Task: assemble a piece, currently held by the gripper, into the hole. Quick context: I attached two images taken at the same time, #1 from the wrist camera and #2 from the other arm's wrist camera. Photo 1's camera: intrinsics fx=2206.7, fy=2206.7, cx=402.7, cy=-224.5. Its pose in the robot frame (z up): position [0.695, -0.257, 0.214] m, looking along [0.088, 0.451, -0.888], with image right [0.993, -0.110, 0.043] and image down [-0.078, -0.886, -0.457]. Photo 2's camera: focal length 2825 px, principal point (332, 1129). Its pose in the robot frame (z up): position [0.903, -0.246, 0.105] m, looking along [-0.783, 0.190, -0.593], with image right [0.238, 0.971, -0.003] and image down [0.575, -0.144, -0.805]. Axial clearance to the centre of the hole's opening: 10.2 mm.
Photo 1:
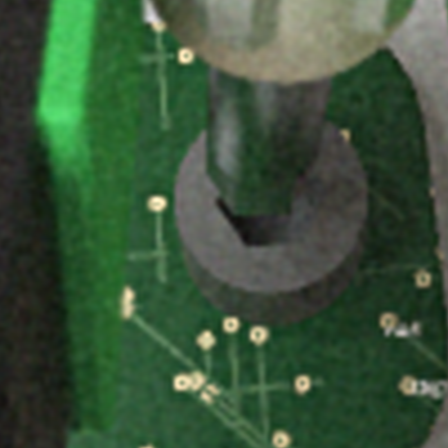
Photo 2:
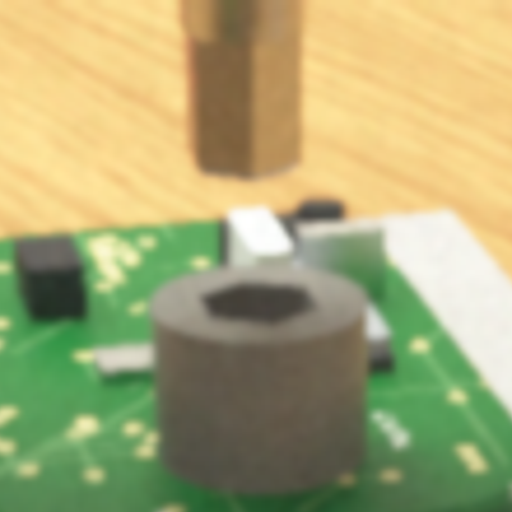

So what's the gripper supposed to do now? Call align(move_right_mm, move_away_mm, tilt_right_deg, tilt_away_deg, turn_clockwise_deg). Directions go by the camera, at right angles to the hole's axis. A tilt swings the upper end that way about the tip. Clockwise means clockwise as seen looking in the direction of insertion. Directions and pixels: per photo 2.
align(0.9, -0.7, -1, 2, -3)

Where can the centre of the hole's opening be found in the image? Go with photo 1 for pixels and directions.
(271, 196)

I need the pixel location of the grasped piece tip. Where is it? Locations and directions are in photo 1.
(260, 170)

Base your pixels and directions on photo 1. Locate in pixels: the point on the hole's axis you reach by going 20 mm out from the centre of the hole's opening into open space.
(268, 122)

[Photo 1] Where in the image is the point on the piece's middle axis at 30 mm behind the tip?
(273, 39)

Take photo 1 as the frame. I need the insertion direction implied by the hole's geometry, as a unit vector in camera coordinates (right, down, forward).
[-0.04, 0.46, 0.89]

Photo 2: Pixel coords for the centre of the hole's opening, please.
(258, 302)

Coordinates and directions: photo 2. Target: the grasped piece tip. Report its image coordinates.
(244, 163)

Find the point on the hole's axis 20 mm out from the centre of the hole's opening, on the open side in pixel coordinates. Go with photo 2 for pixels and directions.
(253, 28)

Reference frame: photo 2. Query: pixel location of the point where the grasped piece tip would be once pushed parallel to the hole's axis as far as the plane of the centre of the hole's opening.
(247, 299)

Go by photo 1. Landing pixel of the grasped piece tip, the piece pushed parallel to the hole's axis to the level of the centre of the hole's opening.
(262, 205)
